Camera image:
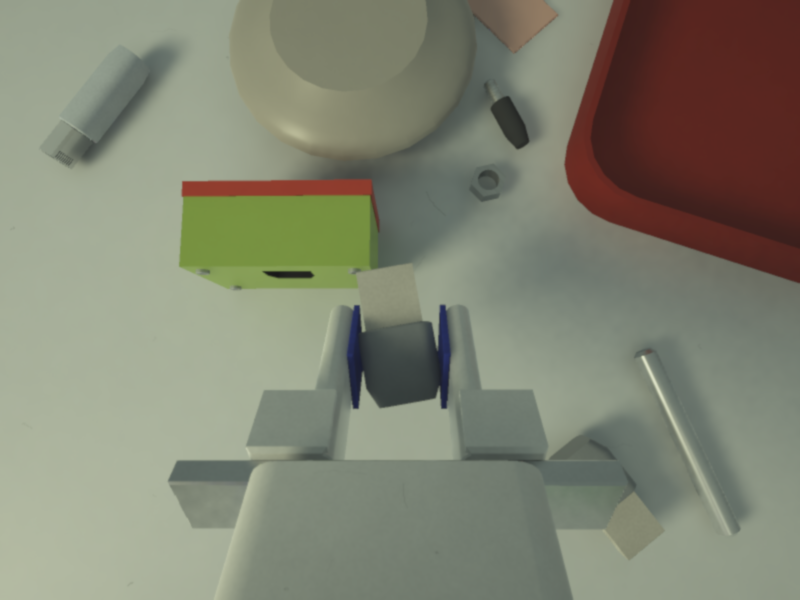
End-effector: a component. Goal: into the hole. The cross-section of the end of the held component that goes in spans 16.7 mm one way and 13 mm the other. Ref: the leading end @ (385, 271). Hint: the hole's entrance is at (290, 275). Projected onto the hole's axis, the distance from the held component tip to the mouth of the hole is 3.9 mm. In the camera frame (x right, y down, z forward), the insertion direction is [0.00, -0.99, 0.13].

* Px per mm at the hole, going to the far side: 0.6
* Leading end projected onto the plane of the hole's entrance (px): (385, 259)
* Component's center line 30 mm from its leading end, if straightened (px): (384, 371)
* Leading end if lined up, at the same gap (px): (290, 285)
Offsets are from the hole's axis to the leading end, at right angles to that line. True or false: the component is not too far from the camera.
True
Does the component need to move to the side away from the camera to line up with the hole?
Yes
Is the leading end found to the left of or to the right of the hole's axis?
Right
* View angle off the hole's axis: 79 degrees
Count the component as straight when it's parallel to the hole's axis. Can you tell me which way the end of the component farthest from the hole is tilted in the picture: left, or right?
Right
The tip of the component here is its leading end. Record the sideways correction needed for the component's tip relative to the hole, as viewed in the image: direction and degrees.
Right, 10°
